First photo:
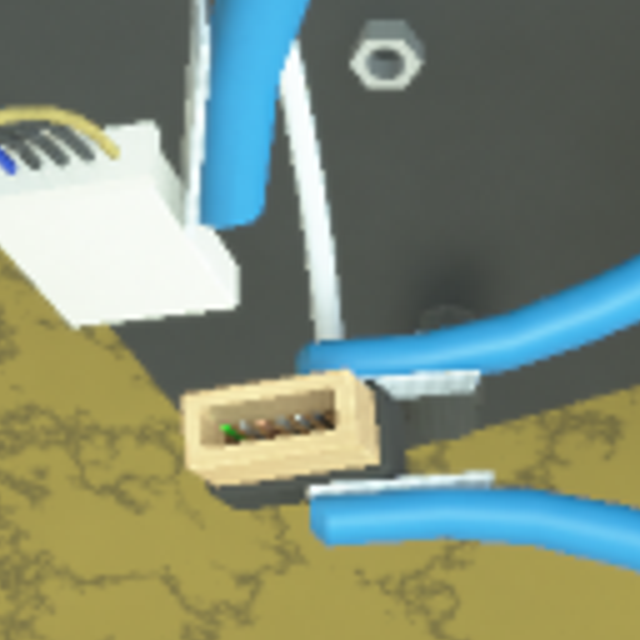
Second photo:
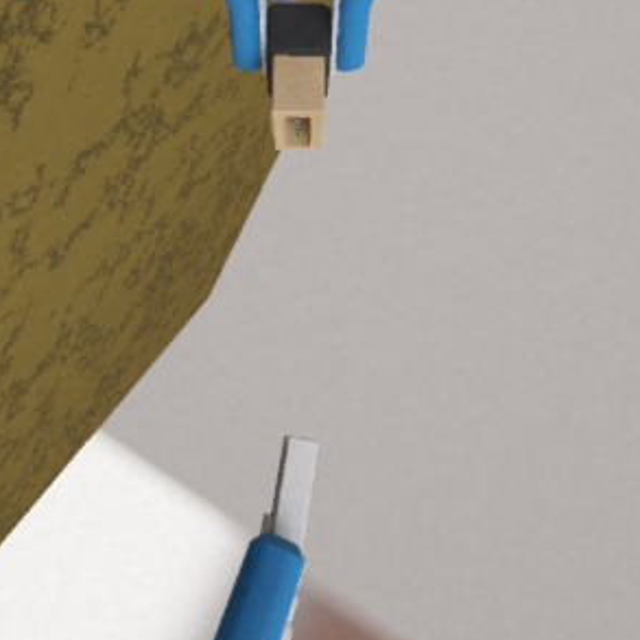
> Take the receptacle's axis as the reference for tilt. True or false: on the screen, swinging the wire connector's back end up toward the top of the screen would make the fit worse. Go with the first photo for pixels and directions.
True
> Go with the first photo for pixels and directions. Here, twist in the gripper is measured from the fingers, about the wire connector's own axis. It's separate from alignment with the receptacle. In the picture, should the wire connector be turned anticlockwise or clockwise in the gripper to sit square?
anticlockwise
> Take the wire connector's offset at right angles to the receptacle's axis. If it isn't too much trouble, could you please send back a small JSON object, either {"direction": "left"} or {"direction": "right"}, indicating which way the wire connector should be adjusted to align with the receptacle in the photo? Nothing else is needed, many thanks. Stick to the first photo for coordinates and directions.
{"direction": "left"}
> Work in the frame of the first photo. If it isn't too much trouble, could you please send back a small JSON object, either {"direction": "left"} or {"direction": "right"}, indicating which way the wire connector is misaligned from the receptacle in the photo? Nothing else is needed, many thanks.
{"direction": "right"}
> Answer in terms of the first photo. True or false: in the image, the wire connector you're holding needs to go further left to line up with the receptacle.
True
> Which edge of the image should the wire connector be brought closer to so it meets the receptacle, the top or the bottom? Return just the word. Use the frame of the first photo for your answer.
top
